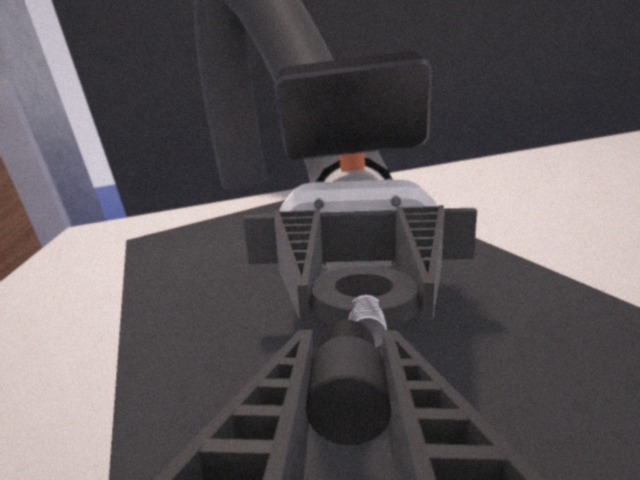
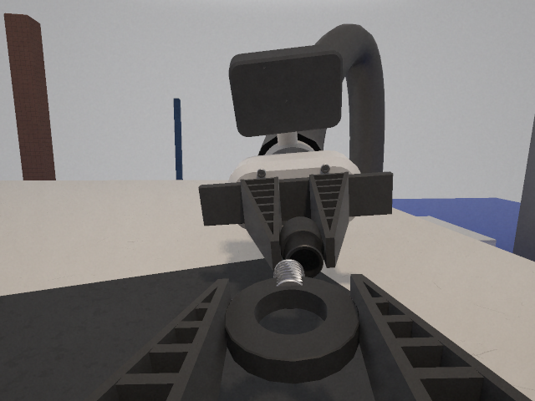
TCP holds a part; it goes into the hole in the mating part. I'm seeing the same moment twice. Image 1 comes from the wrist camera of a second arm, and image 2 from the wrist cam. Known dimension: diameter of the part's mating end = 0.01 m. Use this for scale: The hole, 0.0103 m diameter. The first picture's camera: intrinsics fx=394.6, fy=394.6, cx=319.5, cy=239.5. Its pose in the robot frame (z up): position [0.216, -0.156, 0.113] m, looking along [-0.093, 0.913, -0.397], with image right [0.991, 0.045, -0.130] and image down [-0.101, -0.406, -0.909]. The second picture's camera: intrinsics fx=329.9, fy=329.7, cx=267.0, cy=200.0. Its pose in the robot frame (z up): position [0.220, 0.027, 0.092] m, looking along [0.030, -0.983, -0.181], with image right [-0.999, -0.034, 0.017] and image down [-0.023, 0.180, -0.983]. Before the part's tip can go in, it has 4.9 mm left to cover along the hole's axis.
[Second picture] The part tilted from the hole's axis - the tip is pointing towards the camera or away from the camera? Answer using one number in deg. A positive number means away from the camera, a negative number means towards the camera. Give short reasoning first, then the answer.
If it were straight, the part would be seen about 29° from end-on
It's seen about 29° from end-on
Its back end leans 29 - 29 = 0°
Answer: 0

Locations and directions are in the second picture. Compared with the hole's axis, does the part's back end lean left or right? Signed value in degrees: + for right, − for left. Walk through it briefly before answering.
Tip at (288, 272)
30 mm back along its center line: (292, 336)
If it were straight, that would be at (292, 336)
The difference has a component of 0.0 px left
At about 4.28 px/mm, that's 0.0 / 4.28 = 0.0 mm
Its back end leans asin(0.0 / 30) = 0° that way
Answer: 0

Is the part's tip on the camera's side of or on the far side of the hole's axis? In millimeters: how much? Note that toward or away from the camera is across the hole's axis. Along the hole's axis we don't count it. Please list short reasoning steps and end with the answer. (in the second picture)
The second picture: tip at (288, 272), hole at (304, 263)
The first picture: tip at (368, 333), hole at (347, 342)
Let g be the gap along the axis, d the offset away from the second picture's camera, and s the offset to the right in the second picture
s ≈ -5.3 mm
In the second picture it looks 2.3 mm out along the axis: 0.47 g + 0.88 d + 0.04 s = 2.3
In the first picture it looks 2.2 mm out along the axis: 0.53 g - 0.85 d + 0.03 s = 2.2
Solving: g = 4.9 mm, d = 0.3 mm
Answer: Far side, 0.3 mm
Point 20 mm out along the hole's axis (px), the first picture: (347, 305)
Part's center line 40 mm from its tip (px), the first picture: (361, 274)
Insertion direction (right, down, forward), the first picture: [-0.06, 0.30, -0.95]
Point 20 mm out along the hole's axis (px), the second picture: (309, 297)
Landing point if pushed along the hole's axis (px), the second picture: (288, 265)
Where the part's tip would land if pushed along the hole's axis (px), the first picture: (369, 344)
